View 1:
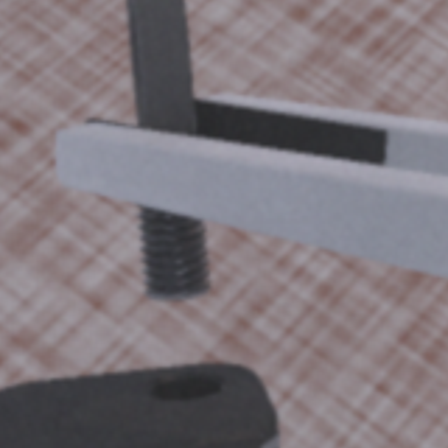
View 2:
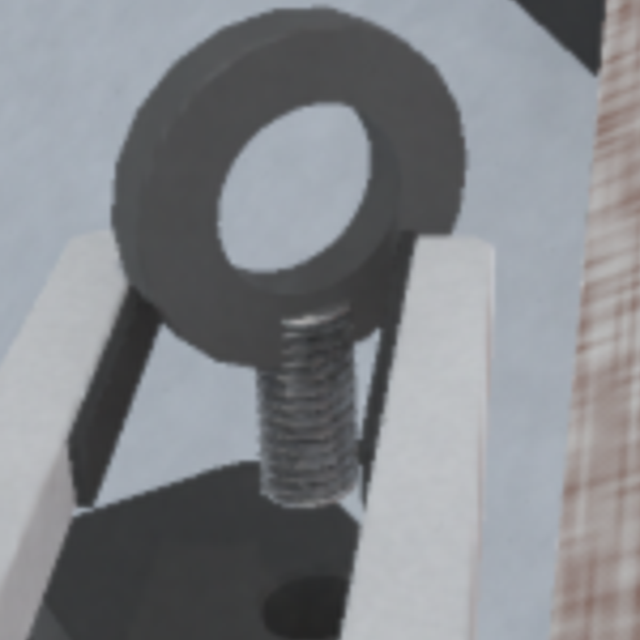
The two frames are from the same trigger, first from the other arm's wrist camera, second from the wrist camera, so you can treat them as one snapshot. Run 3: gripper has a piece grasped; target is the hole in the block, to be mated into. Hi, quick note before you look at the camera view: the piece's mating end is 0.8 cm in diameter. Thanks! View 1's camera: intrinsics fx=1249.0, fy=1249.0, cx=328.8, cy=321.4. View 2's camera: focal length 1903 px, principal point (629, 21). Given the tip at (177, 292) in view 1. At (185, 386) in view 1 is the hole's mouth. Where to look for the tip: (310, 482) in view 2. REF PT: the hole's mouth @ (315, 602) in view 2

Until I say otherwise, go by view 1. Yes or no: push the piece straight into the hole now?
Yes. It's lined up and straight, so guide it straight in.

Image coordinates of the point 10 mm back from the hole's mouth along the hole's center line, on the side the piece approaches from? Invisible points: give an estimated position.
(178, 303)

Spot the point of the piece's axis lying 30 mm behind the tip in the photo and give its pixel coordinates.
(155, 24)

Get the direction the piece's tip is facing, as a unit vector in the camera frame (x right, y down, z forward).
[0.05, 0.96, 0.28]

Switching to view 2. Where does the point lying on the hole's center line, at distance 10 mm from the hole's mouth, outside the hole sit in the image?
(310, 496)

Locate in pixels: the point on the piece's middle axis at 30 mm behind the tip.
(295, 133)

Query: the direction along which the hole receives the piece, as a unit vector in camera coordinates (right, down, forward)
[-0.02, 0.94, 0.33]

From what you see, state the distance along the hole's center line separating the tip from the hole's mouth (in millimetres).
11.3 mm

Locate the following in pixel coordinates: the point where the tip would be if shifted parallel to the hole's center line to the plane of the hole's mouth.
(315, 602)

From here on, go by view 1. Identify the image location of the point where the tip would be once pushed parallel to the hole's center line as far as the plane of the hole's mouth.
(185, 386)

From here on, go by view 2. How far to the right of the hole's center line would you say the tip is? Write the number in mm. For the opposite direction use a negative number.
0.0

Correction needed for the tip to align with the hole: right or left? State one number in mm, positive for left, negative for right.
0.0
